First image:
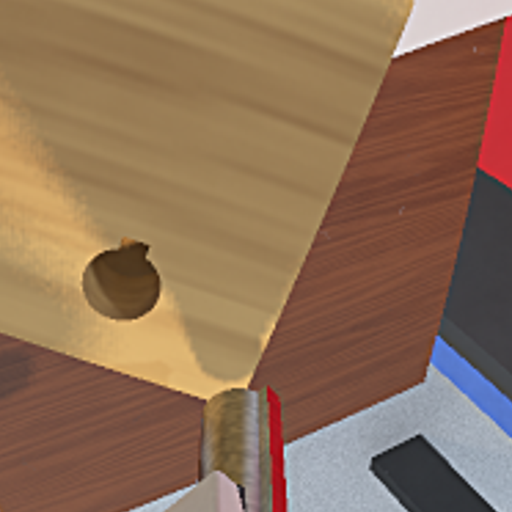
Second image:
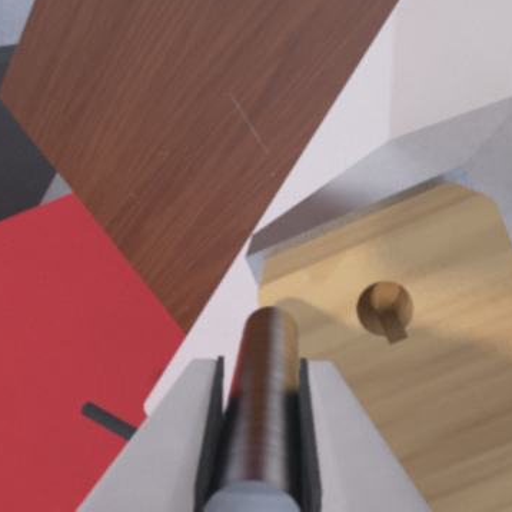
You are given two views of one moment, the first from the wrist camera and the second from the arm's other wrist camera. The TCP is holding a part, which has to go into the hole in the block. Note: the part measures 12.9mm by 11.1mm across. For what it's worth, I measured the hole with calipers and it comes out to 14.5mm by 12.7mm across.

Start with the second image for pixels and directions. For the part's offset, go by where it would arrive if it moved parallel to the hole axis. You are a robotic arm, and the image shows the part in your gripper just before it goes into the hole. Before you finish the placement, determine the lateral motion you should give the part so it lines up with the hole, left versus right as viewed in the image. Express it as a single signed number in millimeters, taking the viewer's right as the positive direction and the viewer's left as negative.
+25 mm
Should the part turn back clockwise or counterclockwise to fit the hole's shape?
counterclockwise
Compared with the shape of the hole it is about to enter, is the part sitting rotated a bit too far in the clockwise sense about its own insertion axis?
Yes
